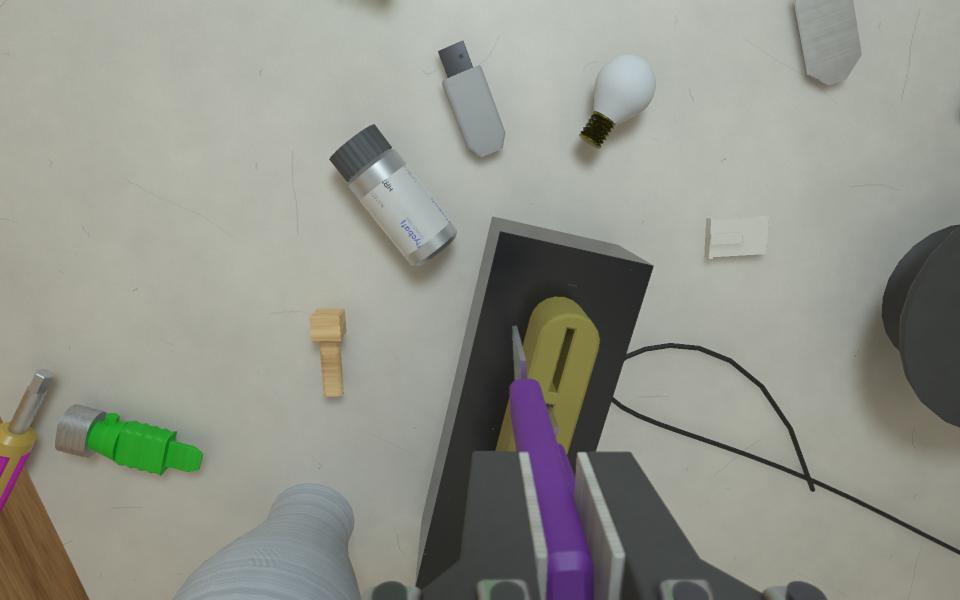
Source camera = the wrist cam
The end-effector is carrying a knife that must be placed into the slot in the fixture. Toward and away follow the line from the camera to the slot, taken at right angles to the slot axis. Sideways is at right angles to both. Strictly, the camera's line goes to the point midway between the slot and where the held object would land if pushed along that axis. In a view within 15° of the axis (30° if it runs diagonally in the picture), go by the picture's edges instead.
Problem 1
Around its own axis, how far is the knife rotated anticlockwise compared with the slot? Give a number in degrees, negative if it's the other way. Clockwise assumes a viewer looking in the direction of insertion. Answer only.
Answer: 16
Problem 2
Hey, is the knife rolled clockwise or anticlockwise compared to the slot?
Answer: Anticlockwise
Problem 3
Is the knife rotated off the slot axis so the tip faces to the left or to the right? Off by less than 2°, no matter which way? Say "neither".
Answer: neither
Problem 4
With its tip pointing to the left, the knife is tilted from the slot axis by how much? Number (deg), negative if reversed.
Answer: -1
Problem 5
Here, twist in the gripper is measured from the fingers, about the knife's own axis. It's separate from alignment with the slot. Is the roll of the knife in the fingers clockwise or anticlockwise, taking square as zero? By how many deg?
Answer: 4° anticlockwise
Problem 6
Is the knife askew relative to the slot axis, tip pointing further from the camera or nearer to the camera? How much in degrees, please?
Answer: 0°
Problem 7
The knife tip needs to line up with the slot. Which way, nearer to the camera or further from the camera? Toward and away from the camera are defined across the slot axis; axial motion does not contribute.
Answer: Further
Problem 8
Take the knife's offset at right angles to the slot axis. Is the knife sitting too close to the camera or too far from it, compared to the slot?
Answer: Too close
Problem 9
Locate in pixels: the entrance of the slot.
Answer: [562, 361]
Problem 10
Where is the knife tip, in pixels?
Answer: [514, 350]
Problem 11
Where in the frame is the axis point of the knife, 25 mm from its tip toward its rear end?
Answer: [520, 377]
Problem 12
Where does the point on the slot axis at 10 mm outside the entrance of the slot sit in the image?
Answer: [567, 371]
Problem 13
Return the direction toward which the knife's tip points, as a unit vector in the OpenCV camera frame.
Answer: [-0.01, -0.27, 0.96]
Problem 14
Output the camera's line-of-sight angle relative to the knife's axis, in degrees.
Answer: 21
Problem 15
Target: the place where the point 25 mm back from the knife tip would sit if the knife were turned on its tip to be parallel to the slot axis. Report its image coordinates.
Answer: [521, 376]
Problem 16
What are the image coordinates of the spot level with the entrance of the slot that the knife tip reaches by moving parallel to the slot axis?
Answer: [514, 350]
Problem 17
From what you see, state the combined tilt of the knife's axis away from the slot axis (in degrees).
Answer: 1
